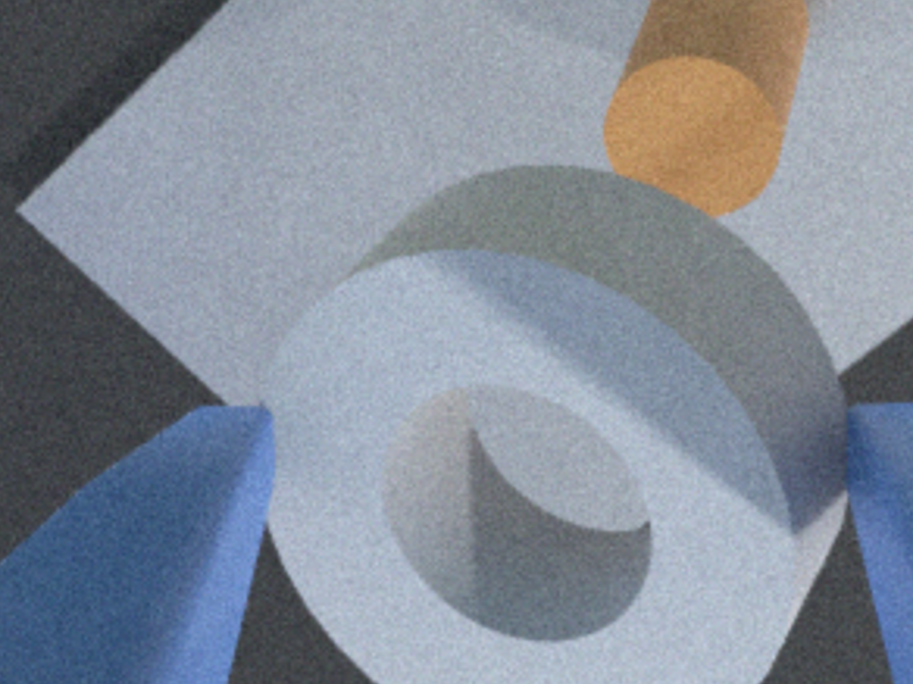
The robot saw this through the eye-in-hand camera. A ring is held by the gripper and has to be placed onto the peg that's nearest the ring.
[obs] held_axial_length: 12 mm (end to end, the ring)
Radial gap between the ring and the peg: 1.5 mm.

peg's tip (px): (691, 138)
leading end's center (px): (590, 411)
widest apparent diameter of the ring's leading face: 543 px
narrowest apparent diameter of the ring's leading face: 438 px
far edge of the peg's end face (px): (667, 213)
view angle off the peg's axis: 26°
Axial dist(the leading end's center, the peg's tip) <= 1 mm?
no
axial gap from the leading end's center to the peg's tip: 36 mm
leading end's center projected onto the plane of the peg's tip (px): (676, 149)
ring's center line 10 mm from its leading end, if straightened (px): (559, 506)
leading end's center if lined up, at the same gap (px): (609, 399)
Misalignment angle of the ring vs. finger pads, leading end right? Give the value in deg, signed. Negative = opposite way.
+21
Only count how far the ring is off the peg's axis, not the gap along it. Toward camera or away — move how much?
1 mm toward the camera.
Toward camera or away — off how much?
1 mm away from the camera.
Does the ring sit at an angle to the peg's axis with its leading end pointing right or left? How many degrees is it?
right, 11°
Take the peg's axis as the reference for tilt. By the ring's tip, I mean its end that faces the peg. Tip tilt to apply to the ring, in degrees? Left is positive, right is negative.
+11°
